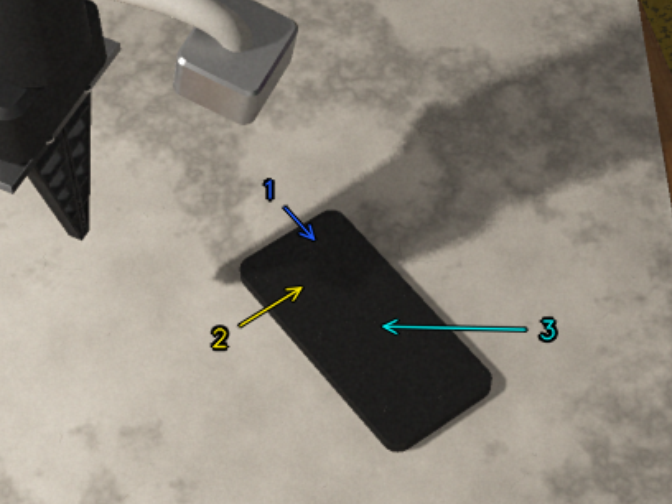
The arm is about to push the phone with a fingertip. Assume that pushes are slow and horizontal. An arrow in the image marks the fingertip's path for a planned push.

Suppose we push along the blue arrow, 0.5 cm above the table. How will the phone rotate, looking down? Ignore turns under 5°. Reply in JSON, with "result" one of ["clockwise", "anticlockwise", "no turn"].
{"result": "no turn"}
